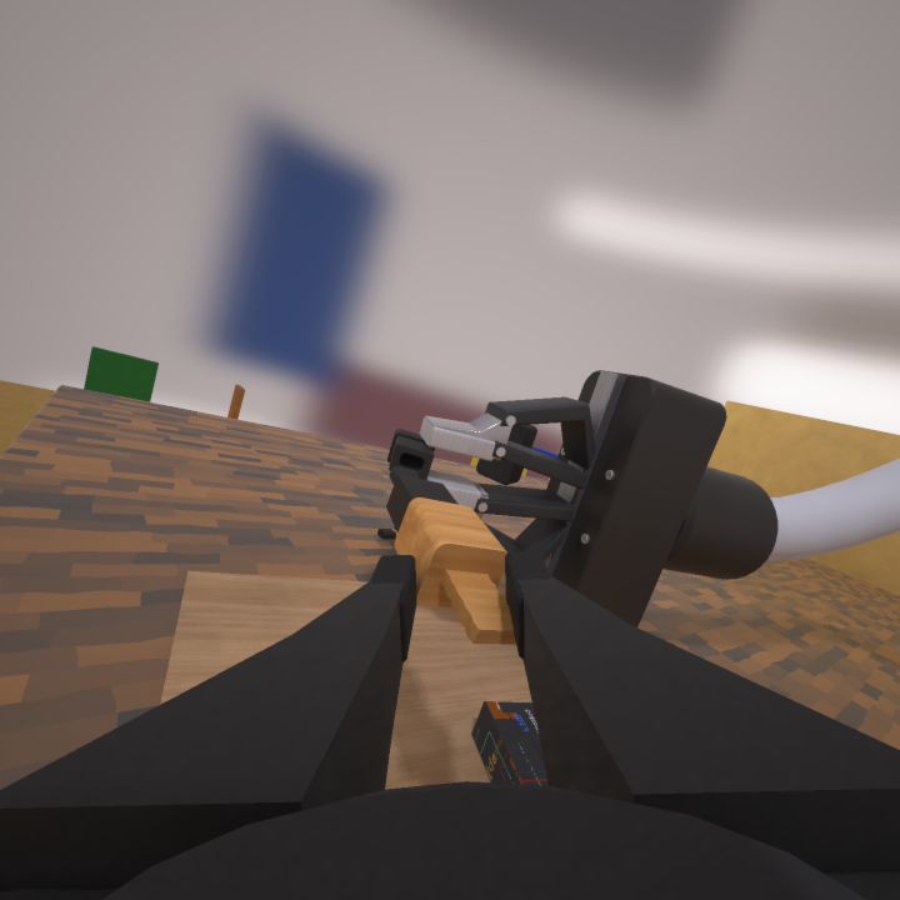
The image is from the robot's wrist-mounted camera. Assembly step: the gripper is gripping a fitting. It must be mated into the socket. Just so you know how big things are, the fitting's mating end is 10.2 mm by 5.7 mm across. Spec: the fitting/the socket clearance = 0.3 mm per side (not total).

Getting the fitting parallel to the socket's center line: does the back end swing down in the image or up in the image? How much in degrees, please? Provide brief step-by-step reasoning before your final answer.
Leading end at (402, 474)
50 mm back along its center line: (447, 549)
If it were straight, that would be at (399, 526)
The difference has a component of 28.6 px down in the image
At about 3.45 px/mm, that's 28.6 / 3.45 = 8.3 mm
Its back end leans asin(8.3 / 50) = 10° that way, so its leading end points up in the image
Answer: 10° up

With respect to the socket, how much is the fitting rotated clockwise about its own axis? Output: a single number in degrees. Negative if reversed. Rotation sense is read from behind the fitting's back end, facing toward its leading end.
2

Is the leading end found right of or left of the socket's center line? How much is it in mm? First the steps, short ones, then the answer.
Leading end at (402, 474), socket at (411, 462)
Gap along the axis ≈ 23.9 mm
Pushed straight in, it lands at (403, 459)
Its miss has a component of 7.9 px left
Scale that way ≈ 2.32 px/mm
Offset = 7.9 / 2.32 = 3.4 mm
Answer: 3.4 mm left

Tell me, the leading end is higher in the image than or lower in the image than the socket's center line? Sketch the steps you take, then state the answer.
Leading end at (402, 474), socket at (411, 462)
Gap along the axis ≈ 23.9 mm
Pushed straight in, it lands at (403, 459)
Its miss has a component of 3.4 px up in the image
Scale that way ≈ 2.24 px/mm
Offset = 3.4 / 2.24 = 1.5 mm
Answer: higher

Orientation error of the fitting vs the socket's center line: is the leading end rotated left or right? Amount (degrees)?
15° left

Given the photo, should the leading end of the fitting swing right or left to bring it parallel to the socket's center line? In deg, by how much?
15° right

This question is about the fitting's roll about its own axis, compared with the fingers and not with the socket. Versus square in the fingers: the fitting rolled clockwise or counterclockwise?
clockwise

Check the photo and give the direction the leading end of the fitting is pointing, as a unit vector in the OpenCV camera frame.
[-0.35, -0.37, 0.86]
